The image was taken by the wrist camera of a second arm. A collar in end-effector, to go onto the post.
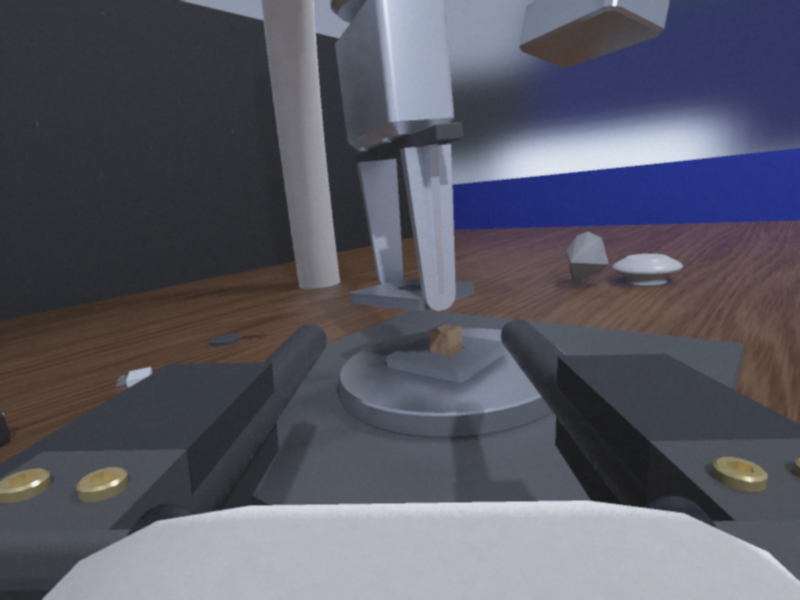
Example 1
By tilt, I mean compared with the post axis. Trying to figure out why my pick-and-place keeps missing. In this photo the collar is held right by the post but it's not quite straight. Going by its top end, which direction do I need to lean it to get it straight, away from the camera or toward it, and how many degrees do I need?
Toward the camera, 2°

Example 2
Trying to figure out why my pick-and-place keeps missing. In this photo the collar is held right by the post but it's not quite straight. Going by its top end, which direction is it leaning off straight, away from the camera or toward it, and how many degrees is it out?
Away from the camera, 2°

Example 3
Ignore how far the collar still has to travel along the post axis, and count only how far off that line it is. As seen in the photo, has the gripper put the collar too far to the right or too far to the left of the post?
It has put it too far to the left.

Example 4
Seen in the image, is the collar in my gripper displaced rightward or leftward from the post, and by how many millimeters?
Leftward, 15 mm

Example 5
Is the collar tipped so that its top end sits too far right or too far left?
right

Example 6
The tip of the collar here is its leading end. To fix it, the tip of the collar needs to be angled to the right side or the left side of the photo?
It needs to be angled to the right side.

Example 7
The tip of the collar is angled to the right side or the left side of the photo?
It is angled to the left side.
